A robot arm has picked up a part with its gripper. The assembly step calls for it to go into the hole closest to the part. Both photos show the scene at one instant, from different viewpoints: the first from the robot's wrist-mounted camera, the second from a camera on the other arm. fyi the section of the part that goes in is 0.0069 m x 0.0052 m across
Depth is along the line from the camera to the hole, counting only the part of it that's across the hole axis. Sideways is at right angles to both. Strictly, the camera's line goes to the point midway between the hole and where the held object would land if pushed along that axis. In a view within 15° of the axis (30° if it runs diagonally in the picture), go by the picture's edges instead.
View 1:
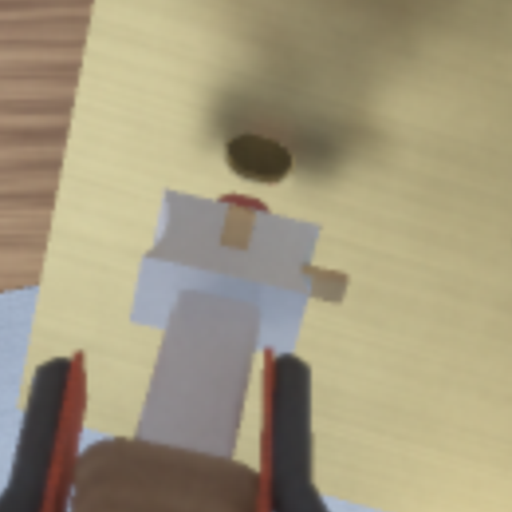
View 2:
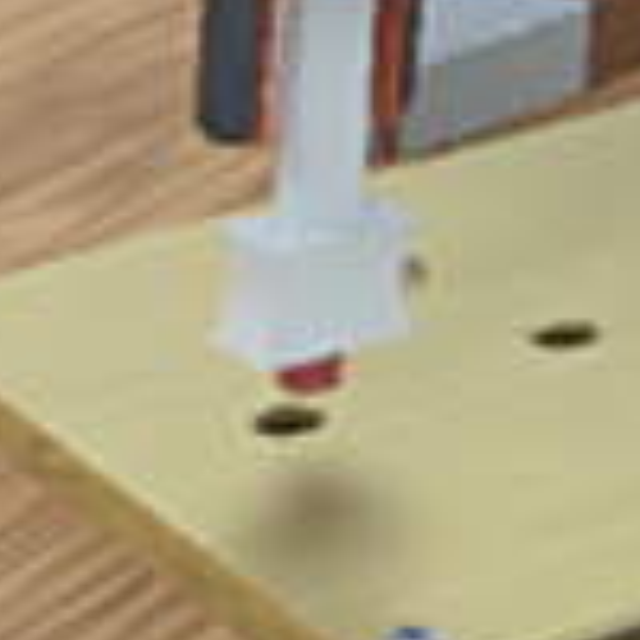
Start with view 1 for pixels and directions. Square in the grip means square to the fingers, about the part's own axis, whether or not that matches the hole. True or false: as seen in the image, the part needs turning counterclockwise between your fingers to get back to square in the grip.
True

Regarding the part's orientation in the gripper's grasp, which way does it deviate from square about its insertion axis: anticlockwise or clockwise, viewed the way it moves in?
Clockwise

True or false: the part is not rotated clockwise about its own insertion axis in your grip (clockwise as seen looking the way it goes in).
False

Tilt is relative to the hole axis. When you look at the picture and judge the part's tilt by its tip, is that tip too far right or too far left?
The tip is too far left.

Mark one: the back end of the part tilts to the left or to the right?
right

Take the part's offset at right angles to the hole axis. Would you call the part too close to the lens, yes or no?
No

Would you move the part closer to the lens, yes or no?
Yes
